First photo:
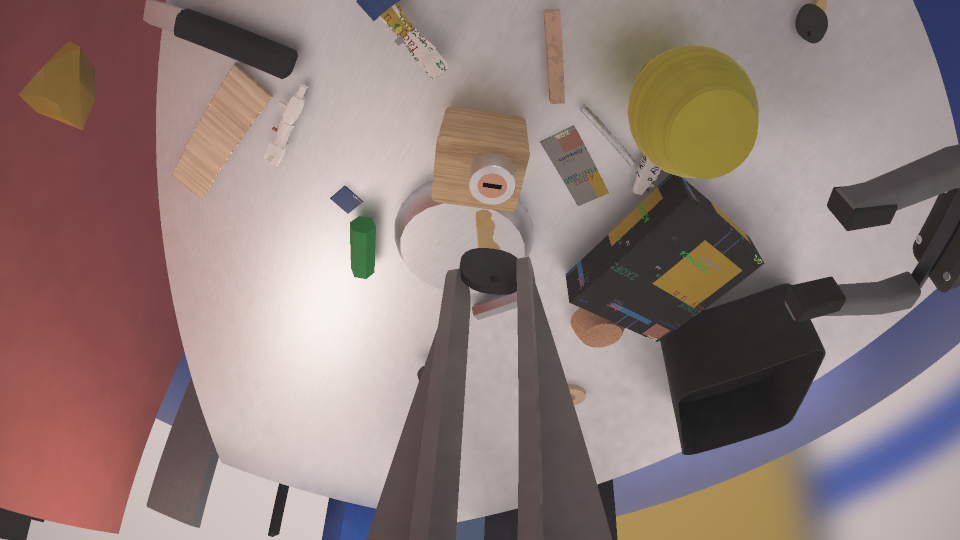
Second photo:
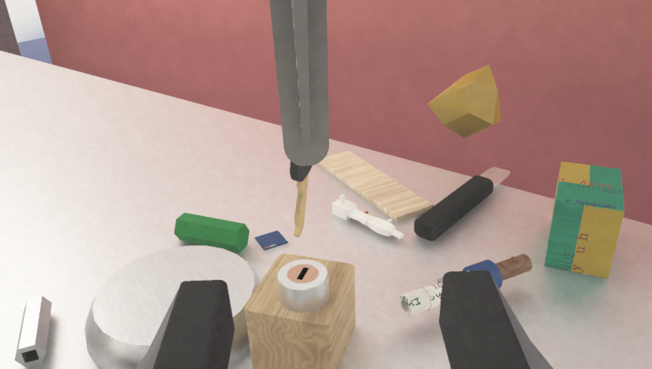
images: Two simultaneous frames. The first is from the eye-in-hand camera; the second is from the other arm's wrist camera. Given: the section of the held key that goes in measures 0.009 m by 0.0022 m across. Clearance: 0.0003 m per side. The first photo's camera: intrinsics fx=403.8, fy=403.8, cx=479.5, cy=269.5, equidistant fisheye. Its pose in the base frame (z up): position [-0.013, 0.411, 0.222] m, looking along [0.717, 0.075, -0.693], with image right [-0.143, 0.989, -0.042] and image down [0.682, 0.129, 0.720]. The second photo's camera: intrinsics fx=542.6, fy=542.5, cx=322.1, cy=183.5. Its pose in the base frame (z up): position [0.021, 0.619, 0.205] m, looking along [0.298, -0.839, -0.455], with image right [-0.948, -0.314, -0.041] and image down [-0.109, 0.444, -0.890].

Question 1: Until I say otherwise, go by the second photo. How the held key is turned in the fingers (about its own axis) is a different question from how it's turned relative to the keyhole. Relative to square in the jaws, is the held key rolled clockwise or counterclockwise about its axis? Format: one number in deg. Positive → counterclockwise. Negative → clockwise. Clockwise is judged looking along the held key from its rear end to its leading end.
-24
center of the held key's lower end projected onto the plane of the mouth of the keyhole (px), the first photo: (486, 189)
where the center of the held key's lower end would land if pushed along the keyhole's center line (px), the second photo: (300, 269)
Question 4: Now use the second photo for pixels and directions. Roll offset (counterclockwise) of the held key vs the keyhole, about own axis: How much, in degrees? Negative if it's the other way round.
-1
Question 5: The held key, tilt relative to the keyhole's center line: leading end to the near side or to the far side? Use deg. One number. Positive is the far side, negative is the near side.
7
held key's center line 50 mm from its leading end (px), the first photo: (493, 278)
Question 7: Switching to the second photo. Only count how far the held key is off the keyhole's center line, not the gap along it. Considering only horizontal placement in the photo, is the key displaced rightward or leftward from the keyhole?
It's displaced leftward.
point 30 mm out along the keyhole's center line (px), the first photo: (491, 223)
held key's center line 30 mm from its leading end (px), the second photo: (302, 181)
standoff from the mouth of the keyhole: 19.0 mm
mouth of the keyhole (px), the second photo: (302, 273)
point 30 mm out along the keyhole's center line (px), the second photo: (299, 218)
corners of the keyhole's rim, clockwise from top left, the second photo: (303, 267), (309, 268), (302, 280), (296, 279)
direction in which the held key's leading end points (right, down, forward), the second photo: [-0.09, 0.83, 0.55]
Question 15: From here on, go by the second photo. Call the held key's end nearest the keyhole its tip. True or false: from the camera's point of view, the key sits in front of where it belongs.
False
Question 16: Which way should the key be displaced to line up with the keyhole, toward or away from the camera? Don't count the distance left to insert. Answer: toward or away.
toward
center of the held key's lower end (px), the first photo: (484, 211)
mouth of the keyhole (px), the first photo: (492, 186)
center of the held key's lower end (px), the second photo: (297, 235)
